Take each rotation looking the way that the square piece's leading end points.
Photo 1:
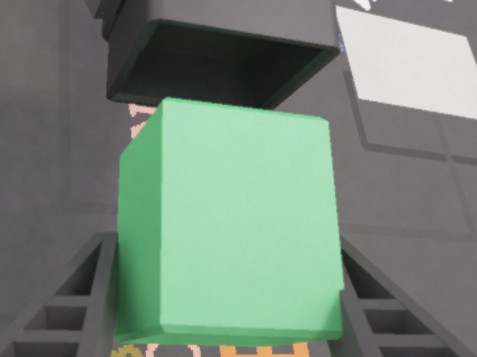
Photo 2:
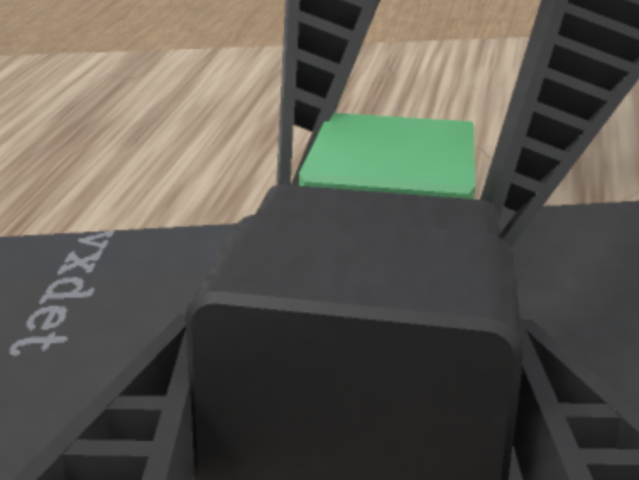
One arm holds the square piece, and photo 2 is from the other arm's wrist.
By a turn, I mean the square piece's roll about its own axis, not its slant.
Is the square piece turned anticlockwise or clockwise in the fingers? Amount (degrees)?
Clockwise, 19°
